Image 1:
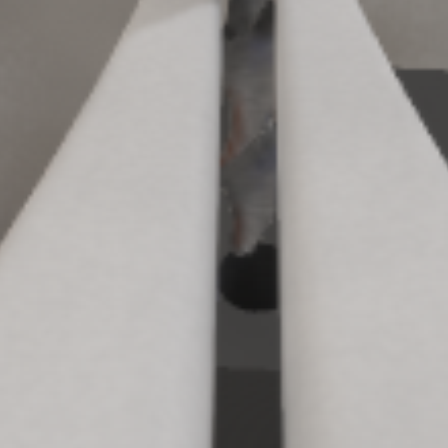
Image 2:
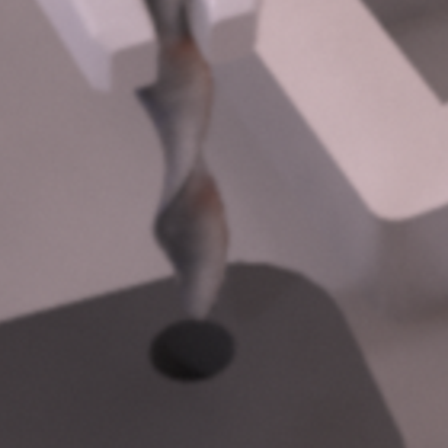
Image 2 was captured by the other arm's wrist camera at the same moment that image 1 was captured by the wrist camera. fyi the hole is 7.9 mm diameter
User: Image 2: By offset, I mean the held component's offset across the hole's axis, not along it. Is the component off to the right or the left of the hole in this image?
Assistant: The right
